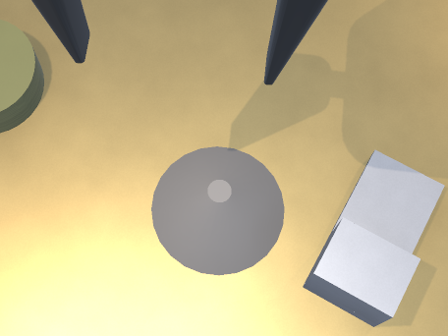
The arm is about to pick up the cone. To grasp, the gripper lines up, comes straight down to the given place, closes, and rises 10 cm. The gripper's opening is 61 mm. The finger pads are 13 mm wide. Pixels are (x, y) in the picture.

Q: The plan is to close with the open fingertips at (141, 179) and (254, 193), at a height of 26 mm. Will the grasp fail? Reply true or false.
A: true
